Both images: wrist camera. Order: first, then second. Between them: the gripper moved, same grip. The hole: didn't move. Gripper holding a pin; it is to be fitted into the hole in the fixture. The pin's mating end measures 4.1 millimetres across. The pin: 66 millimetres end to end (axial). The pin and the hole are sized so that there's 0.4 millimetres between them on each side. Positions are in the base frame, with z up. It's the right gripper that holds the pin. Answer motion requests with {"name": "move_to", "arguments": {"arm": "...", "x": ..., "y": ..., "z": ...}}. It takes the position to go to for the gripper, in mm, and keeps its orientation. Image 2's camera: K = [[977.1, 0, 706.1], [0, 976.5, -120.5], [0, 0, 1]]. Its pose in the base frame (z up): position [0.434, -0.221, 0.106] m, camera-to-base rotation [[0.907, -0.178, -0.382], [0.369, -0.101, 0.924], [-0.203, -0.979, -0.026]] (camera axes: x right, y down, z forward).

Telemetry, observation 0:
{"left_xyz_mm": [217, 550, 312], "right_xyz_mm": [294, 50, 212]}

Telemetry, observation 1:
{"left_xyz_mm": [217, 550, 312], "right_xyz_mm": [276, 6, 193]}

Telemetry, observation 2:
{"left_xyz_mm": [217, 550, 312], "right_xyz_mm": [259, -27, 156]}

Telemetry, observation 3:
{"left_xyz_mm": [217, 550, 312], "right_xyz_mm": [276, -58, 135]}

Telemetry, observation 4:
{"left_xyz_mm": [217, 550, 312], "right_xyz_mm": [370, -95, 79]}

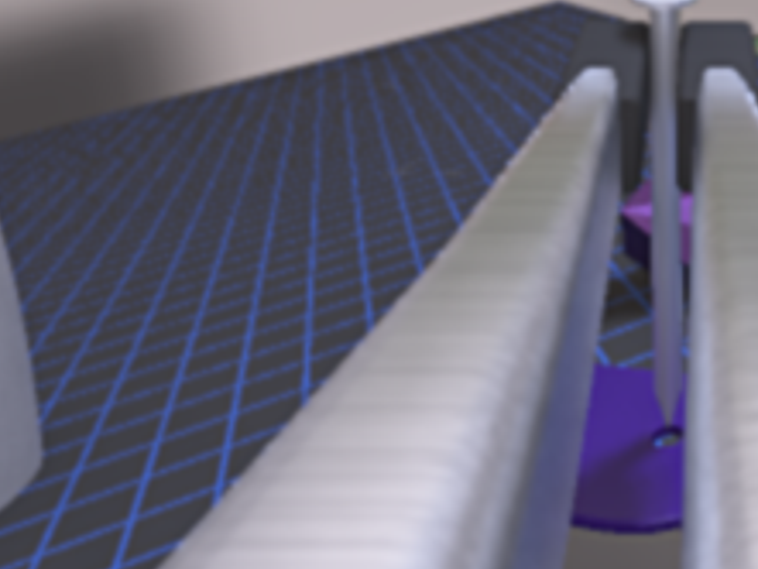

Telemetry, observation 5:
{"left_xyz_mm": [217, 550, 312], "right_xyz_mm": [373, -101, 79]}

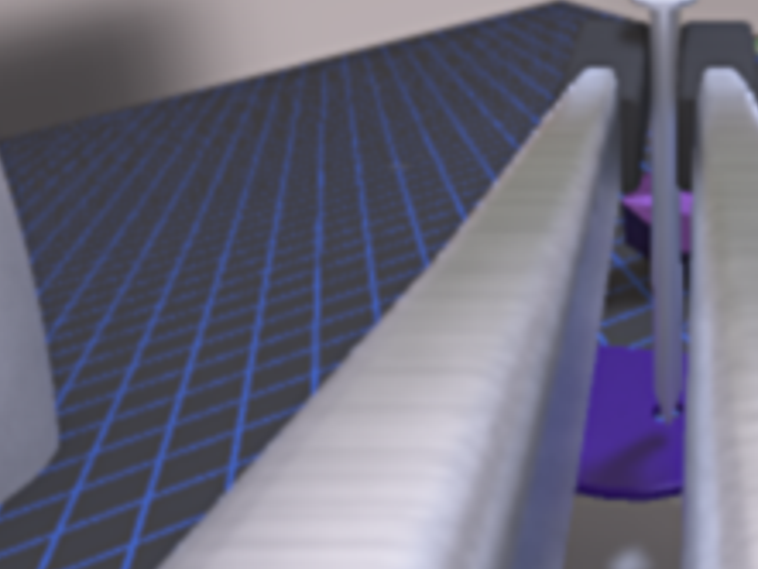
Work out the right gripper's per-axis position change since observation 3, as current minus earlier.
[97, -43, -56]
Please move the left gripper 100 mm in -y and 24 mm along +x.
{"name": "move_to", "arguments": {"arm": "left", "x": 241, "y": 450, "z": 312}}
